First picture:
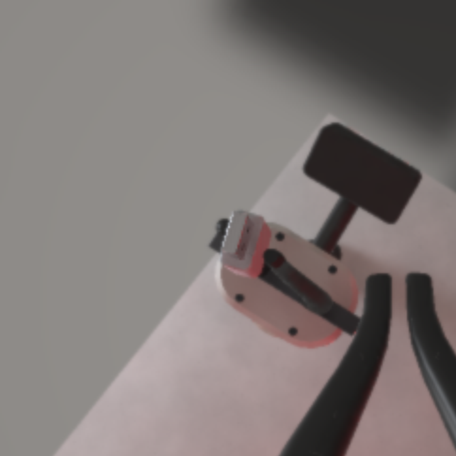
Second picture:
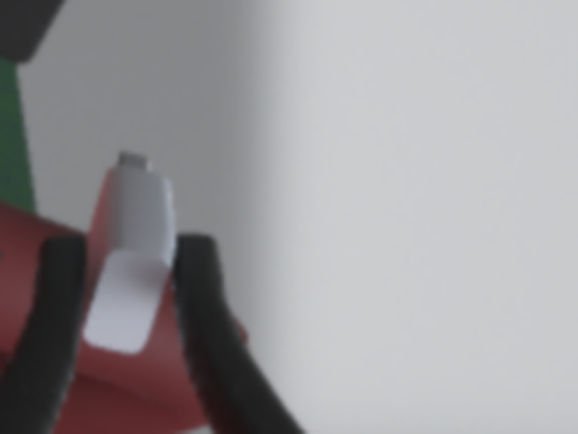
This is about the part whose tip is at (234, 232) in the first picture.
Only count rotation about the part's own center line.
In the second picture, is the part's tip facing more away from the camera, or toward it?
Away
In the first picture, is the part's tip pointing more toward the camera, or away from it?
Toward
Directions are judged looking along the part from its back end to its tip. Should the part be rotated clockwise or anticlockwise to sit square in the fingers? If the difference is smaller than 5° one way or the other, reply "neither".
Anticlockwise
